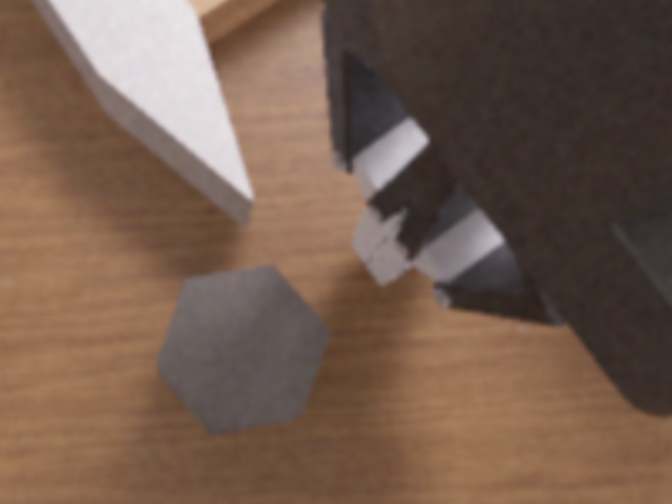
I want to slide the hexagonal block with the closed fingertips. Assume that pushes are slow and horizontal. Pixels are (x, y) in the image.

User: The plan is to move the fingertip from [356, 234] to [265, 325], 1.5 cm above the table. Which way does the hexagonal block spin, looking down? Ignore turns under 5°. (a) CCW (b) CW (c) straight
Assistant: c
